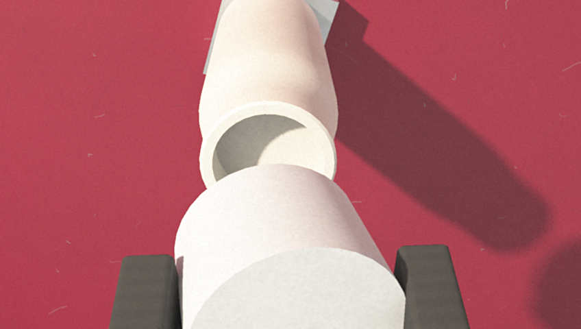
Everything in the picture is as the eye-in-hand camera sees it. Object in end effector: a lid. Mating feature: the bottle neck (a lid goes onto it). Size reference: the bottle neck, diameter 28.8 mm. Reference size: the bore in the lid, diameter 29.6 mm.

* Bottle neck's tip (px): x=268, y=165
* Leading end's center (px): x=268, y=245
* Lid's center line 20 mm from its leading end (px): x=293, y=319
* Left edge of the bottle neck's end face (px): x=202, y=165
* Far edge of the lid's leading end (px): x=268, y=316
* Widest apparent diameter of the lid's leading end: 186 px
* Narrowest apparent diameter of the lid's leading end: 150 px
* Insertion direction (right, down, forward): [-0.03, -0.48, 0.88]
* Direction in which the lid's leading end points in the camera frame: [-0.22, -0.46, 0.86]
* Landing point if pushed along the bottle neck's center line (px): x=268, y=178
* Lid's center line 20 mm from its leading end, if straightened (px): x=268, y=323
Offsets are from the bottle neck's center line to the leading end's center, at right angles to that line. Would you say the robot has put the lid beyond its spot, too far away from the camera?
Yes
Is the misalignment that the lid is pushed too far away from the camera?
Yes
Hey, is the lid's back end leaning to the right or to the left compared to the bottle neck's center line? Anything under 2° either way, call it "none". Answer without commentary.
Right
